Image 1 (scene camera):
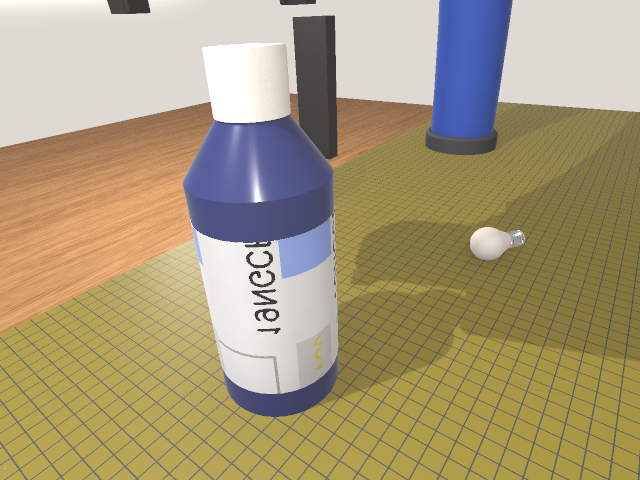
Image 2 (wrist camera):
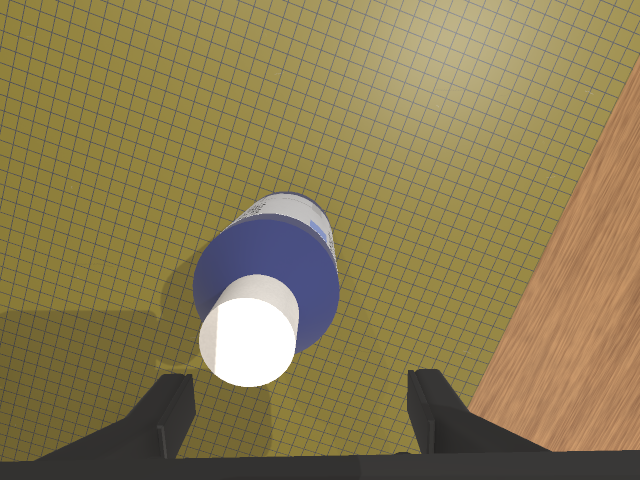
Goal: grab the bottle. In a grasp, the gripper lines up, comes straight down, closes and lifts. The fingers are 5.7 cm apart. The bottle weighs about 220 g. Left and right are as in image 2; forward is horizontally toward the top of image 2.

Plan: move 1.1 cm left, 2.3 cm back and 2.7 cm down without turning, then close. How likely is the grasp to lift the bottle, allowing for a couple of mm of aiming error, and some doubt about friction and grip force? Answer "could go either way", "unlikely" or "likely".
unlikely

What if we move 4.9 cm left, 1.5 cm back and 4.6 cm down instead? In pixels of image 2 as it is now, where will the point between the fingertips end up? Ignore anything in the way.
[176, 360]

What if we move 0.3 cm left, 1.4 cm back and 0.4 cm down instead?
[291, 427]

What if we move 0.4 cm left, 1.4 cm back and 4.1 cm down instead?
[295, 364]

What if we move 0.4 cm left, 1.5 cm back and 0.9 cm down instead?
[289, 420]
